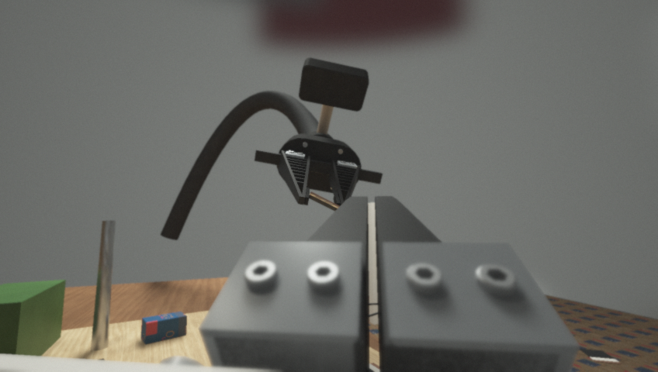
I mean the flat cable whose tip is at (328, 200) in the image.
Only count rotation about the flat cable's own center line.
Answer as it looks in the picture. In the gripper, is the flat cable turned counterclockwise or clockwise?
clockwise
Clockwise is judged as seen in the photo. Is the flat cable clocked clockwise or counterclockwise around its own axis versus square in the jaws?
clockwise
